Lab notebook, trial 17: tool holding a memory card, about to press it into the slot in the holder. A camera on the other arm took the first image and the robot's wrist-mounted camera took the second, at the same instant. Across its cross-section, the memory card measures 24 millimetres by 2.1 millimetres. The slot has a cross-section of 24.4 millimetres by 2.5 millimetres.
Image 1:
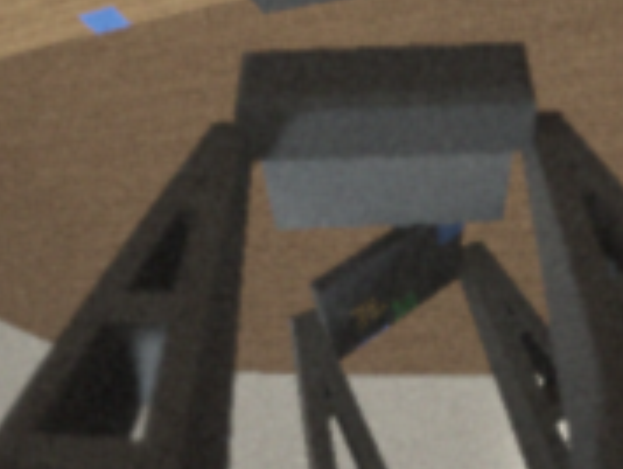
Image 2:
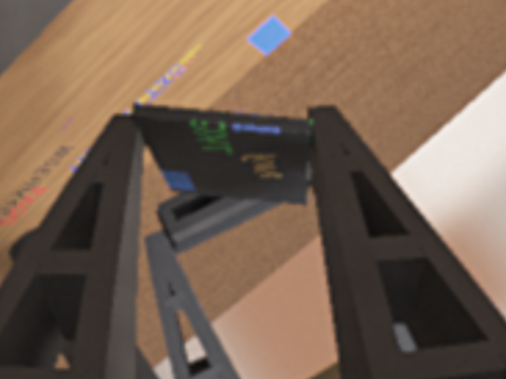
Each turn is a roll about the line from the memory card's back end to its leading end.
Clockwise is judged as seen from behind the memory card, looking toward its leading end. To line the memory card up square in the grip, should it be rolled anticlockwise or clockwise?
anticlockwise

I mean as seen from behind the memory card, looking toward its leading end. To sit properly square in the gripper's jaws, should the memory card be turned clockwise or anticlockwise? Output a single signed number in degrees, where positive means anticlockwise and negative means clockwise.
10

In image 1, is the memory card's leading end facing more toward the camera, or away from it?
toward

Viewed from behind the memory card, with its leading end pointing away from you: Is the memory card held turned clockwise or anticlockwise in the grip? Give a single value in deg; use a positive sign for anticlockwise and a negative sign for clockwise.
-10

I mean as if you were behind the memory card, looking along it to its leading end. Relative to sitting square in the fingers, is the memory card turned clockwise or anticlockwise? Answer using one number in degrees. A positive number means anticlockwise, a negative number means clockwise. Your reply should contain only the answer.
-10
